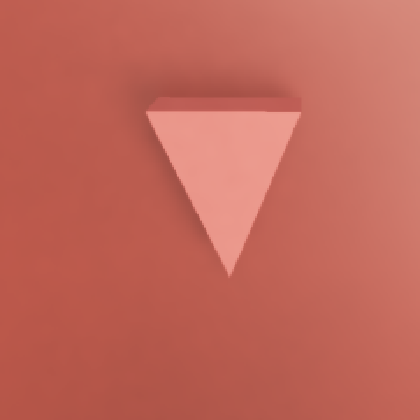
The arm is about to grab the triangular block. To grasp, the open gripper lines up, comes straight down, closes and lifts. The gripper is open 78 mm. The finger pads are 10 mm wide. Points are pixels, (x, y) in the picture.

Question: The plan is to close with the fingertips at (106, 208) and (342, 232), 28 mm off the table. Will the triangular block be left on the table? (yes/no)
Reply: yes
